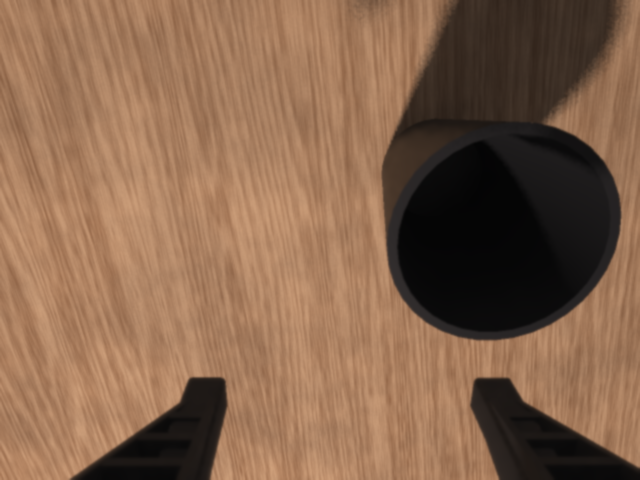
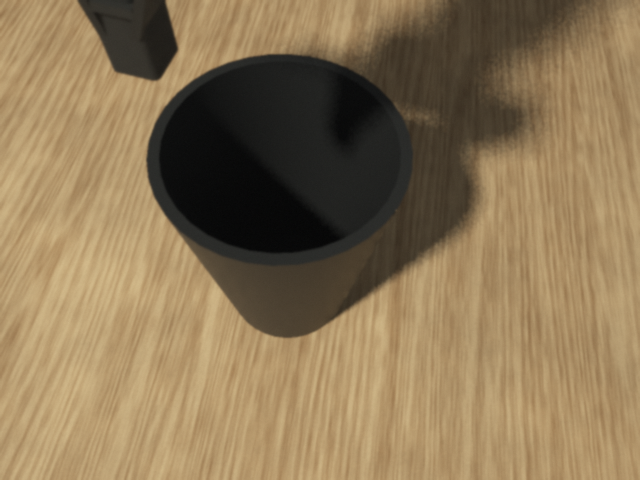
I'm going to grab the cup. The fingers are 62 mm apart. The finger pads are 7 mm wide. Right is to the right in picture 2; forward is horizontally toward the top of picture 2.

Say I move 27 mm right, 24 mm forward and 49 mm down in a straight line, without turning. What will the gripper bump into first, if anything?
Nothing
